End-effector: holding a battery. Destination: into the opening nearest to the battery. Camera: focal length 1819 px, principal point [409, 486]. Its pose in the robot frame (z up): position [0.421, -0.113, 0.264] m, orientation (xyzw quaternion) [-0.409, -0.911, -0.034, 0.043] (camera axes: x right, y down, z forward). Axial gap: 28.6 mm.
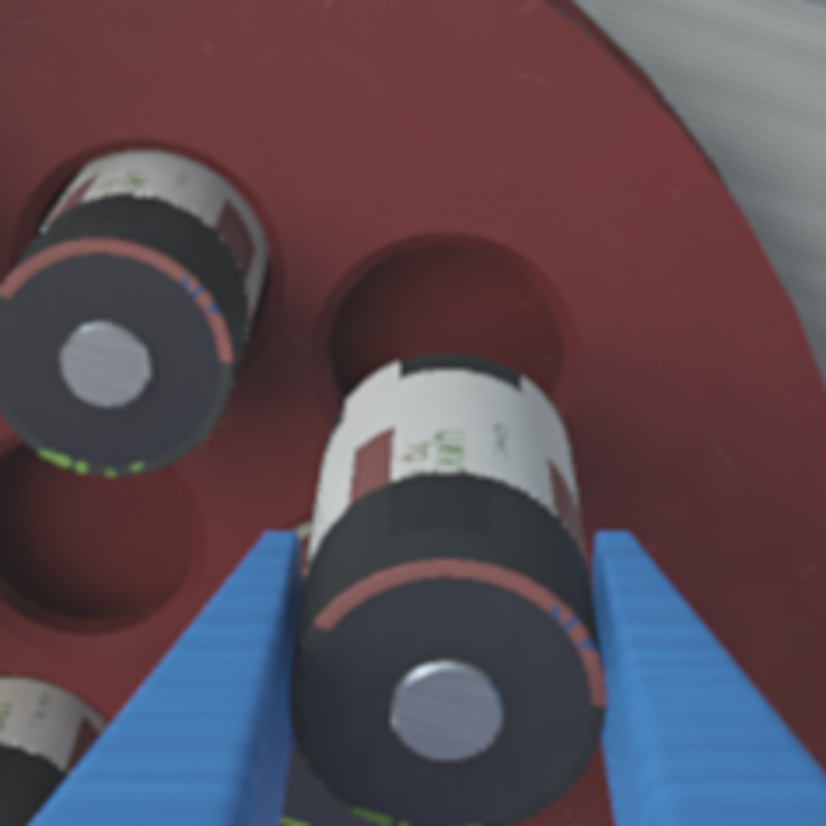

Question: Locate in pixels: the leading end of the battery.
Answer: [447, 467]
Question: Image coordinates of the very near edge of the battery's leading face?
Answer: [445, 352]
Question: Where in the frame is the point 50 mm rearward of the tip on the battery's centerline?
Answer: [447, 706]
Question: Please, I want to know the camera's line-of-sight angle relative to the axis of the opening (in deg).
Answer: 20 degrees
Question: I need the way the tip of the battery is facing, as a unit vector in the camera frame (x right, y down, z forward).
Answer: [0.02, -0.40, 0.92]
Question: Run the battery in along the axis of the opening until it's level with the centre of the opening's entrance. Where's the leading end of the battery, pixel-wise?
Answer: [445, 373]
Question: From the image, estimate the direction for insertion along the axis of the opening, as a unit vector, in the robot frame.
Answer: [-0.36, -0.17, -0.92]
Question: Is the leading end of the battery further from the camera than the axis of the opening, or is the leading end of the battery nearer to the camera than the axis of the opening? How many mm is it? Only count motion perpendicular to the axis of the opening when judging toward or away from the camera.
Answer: further, 1 mm
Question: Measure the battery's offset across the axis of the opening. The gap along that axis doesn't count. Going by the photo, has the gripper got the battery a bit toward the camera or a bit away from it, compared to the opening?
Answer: A bit away from the camera, 1 mm.
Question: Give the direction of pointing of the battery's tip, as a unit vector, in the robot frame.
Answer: [-0.36, -0.16, -0.92]
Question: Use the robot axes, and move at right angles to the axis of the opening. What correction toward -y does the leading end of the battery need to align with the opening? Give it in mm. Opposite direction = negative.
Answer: +1
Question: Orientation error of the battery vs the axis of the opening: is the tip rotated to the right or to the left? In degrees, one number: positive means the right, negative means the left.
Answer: 0
